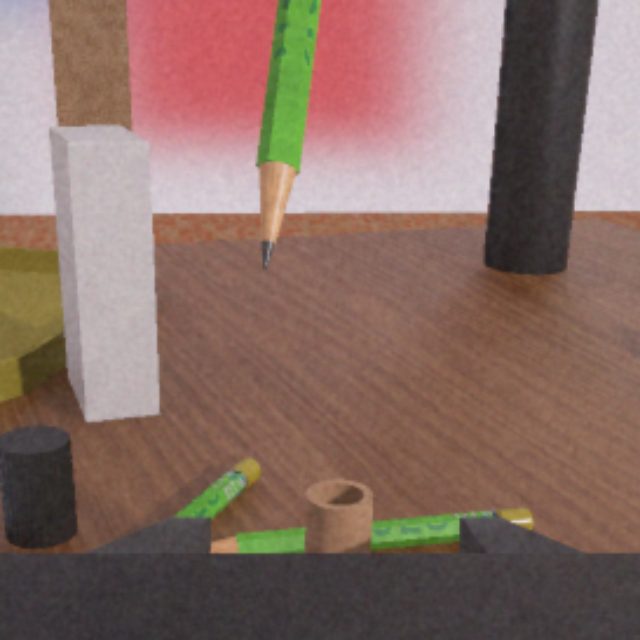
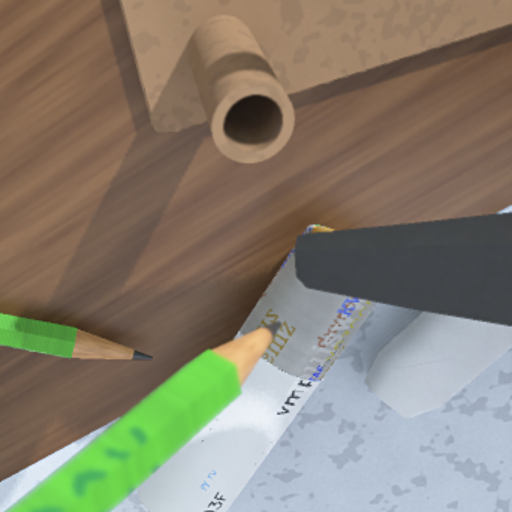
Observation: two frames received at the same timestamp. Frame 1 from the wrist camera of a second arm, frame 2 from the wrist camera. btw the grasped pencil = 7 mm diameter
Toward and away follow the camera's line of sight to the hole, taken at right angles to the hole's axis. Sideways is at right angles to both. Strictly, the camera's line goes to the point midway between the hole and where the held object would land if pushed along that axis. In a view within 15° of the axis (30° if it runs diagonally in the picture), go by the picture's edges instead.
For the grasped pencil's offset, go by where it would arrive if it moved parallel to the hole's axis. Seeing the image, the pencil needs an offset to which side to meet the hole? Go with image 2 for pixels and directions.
The right

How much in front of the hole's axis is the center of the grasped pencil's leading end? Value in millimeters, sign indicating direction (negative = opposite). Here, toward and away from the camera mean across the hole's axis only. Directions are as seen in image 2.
-11.9

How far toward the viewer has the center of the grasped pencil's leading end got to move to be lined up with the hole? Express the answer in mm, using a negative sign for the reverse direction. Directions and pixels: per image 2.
11.9

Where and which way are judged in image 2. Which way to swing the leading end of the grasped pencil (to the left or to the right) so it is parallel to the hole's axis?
Left

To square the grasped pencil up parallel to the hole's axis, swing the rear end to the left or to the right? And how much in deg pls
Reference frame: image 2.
Right, 30 degrees
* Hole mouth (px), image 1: (339, 494)
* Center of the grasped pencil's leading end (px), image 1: (265, 267)
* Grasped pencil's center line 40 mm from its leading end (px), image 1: (295, 34)
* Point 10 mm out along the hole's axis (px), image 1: (341, 439)
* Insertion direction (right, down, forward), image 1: [-0.03, 0.92, 0.38]
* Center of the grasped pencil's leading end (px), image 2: (278, 323)
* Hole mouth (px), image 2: (253, 123)
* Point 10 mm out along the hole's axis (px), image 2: (262, 145)
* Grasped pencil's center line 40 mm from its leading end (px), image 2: (99, 476)
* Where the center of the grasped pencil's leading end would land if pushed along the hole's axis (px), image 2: (241, 213)
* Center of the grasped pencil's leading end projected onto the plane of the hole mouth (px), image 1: (264, 485)

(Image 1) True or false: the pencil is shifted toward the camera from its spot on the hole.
False

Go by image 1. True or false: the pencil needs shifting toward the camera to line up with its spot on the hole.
True
